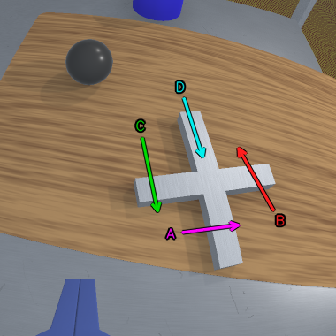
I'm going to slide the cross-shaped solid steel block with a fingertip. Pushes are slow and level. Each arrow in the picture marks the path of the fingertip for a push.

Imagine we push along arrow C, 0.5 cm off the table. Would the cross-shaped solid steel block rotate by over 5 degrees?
Yes
